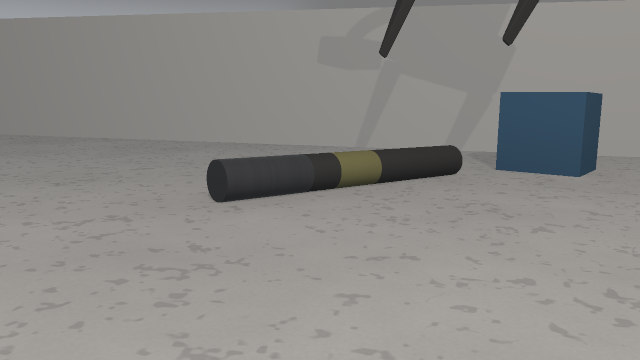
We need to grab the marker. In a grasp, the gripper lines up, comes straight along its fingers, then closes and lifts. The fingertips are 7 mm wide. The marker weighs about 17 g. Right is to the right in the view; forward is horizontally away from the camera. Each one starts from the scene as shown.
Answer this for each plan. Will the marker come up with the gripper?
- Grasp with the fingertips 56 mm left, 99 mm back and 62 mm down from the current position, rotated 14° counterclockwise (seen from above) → Yes
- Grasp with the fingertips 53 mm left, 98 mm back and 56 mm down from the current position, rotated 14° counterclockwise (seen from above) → No
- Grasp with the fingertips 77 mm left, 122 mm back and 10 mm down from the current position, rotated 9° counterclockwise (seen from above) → No
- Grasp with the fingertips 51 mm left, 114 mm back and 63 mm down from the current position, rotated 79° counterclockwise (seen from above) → No
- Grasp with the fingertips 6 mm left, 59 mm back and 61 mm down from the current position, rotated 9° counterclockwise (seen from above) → Yes
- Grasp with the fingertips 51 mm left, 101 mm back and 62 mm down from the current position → Yes
